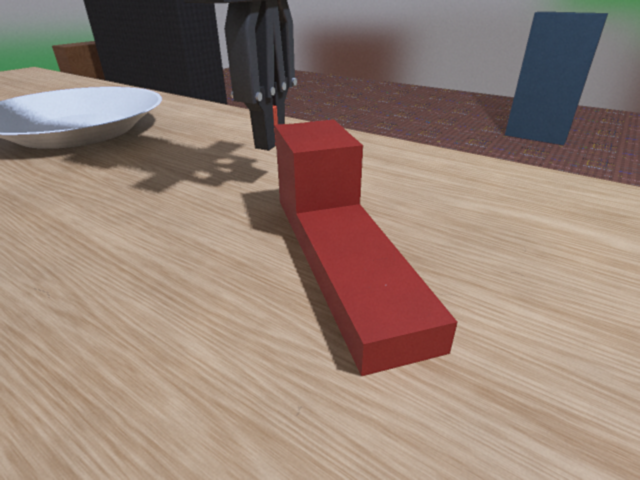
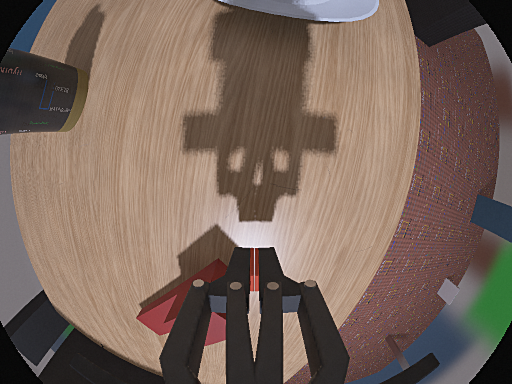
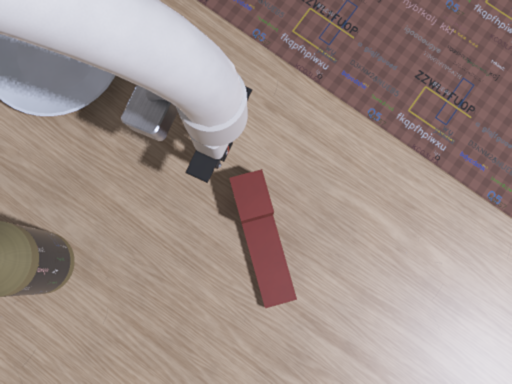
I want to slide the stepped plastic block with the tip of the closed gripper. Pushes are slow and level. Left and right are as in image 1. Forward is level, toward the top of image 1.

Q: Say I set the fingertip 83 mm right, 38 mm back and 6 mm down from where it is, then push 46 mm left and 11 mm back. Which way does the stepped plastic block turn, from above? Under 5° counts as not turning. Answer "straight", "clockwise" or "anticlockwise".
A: anticlockwise
